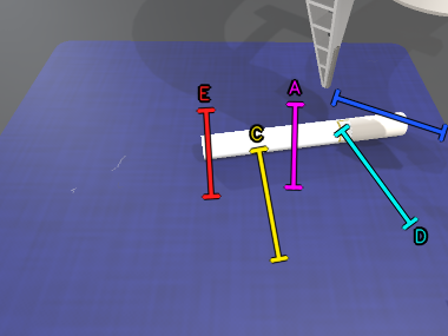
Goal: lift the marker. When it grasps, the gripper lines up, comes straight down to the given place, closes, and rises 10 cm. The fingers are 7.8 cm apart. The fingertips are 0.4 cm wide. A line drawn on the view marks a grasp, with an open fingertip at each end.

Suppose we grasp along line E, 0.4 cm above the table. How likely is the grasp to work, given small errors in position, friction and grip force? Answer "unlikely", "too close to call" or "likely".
likely
